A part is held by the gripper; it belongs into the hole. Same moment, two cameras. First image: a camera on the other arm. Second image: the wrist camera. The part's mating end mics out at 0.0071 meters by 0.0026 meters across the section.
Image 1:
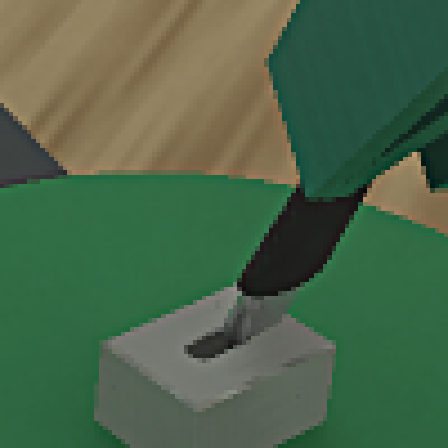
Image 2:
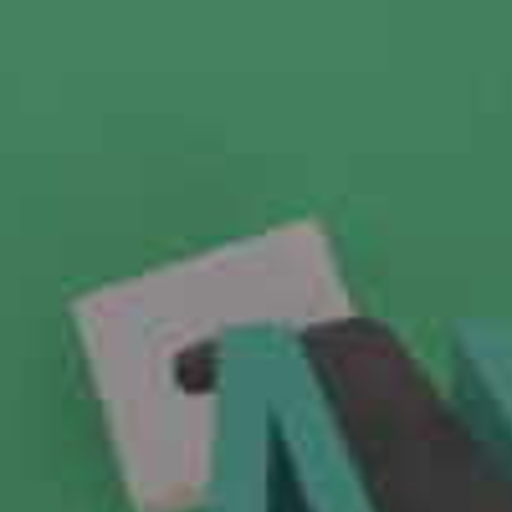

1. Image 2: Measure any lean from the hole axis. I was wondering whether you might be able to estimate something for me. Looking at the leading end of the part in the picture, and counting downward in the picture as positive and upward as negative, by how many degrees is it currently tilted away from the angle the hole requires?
-20°

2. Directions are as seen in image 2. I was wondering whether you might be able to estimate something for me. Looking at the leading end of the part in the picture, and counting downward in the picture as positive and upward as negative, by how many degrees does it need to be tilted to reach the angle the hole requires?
+20°

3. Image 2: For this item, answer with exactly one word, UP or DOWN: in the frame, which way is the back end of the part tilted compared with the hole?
DOWN

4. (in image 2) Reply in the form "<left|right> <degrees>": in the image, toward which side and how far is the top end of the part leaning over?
right 7

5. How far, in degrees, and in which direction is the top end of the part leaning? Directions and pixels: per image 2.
7° to the right

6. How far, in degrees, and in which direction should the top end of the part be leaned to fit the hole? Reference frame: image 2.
7° to the left

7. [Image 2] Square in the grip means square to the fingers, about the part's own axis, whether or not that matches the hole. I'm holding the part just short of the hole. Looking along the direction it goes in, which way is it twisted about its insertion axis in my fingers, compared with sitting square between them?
Counterclockwise

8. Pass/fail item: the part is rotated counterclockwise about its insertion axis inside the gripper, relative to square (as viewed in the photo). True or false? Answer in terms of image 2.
True

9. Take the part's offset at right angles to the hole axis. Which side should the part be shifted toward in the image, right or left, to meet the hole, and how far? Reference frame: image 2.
Left, 3.7 mm

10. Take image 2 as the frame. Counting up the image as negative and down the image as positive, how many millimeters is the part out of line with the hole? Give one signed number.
-0.8 mm

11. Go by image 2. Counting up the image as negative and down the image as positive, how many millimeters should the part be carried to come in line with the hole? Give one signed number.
+0.8 mm
